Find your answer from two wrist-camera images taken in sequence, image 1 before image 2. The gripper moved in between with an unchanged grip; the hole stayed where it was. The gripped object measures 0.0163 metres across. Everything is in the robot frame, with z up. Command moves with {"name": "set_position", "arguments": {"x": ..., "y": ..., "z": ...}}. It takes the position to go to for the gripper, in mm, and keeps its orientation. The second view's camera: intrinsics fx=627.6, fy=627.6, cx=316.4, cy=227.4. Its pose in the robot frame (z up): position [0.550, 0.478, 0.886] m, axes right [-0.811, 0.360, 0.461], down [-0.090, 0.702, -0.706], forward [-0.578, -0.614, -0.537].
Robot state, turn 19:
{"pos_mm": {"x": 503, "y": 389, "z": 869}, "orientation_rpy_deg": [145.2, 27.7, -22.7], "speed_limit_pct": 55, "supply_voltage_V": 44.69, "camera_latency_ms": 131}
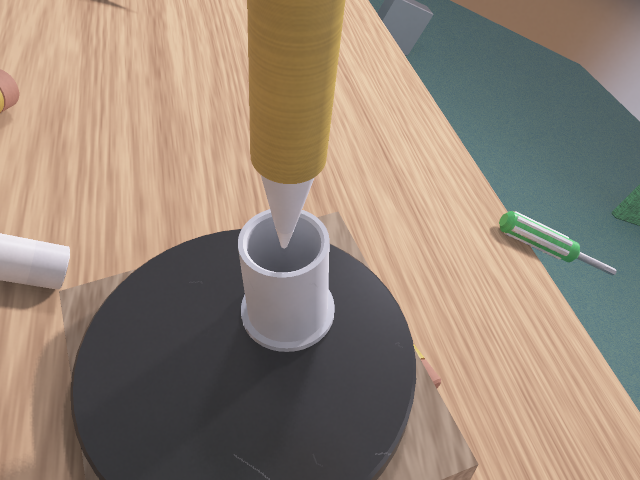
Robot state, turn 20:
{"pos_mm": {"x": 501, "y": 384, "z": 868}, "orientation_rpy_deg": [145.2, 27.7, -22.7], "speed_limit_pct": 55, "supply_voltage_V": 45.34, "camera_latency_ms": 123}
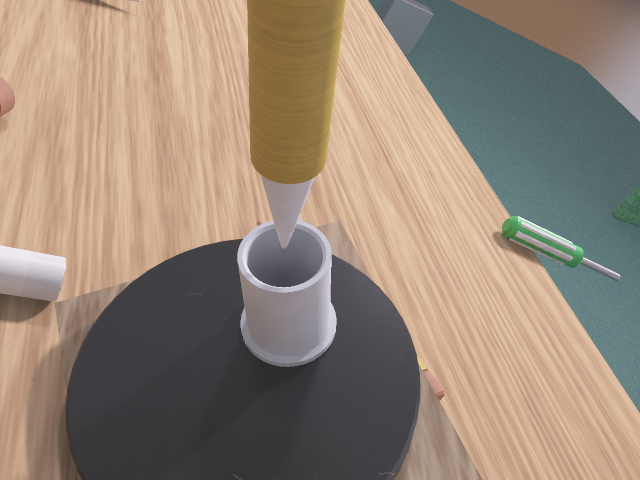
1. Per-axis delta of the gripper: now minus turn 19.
{"x": -2, "y": -5, "z": -1}
